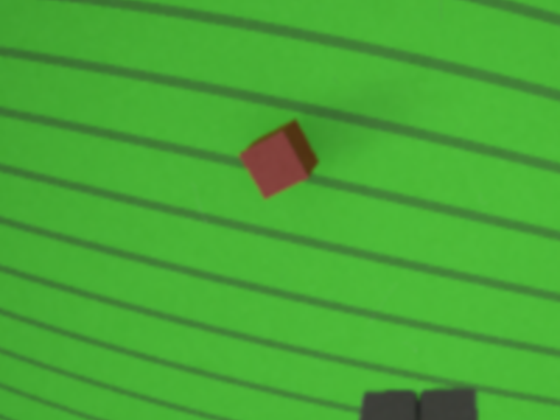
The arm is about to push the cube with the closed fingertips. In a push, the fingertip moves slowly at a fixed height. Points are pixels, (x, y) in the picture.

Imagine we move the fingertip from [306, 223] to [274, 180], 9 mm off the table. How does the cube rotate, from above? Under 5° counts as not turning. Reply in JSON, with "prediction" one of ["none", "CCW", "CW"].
{"prediction": "CW"}
